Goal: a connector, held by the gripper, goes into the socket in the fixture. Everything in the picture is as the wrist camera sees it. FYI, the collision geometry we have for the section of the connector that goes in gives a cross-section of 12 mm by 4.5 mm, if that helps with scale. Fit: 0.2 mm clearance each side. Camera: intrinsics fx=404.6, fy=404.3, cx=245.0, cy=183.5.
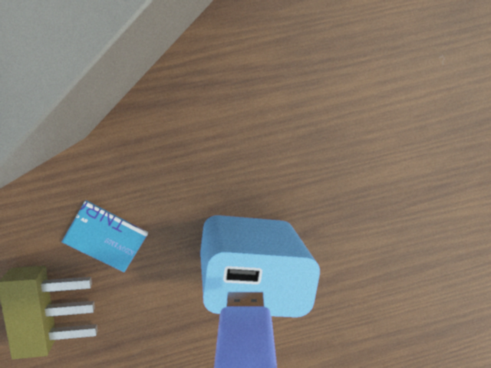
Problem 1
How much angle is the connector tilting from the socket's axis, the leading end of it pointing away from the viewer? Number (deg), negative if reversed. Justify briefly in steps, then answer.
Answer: Leading end at (245, 297)
30 mm back along its center line: (245, 356)
If it were straight, that would be at (260, 357)
The difference has a component of 4.6 px toward the viewer
At about 3.23 px/mm, that's 4.6 / 3.23 = 1.4 mm
Its tail end leans asin(1.4 / 30) = 3° that way, so its leading end points away from the viewer
So: 3
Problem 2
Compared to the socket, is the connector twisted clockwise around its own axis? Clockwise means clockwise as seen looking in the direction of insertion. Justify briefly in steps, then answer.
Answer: Across its leading end, its midline runs from (227, 297) to (263, 297)
Matched to the socket, that would run from (227, 295) to (263, 299)
So it's rolled about 8° anticlockwise
So: no
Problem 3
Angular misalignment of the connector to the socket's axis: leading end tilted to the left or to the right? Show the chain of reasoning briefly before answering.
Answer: Leading end at (245, 297)
30 mm back along its center line: (245, 356)
If it were straight, that would be at (260, 357)
The difference has a component of 14.6 px to the left
At about 3.86 px/mm, that's 14.6 / 3.86 = 3.8 mm
Its tail end leans asin(3.8 / 30) = 7° that way, so its leading end points to the right
So: right
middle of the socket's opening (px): (242, 275)
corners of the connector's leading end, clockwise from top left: (227, 291), (263, 291), (263, 303), (227, 303)
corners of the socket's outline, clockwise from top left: (227, 268), (260, 270), (258, 282), (225, 280)
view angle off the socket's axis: 29°
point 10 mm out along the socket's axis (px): (246, 288)
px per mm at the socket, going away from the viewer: 2.4
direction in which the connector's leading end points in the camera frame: [0.00, -0.24, 0.97]
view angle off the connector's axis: 30°
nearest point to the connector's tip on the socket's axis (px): (248, 297)
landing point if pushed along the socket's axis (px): (239, 275)
